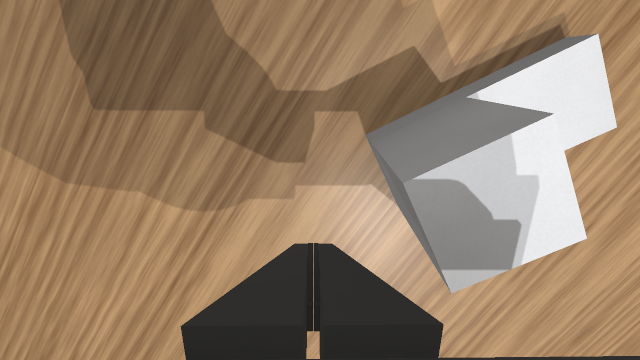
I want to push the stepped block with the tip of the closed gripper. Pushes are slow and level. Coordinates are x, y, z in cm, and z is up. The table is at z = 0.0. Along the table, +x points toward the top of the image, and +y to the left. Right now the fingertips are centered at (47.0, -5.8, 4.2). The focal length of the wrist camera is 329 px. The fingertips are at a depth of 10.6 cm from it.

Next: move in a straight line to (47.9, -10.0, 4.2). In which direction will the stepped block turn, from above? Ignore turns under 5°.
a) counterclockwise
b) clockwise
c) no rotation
a

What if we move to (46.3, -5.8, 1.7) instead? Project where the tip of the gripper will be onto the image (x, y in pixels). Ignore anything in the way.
(313, 236)

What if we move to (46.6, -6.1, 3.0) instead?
(322, 244)

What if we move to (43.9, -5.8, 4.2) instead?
(313, 331)
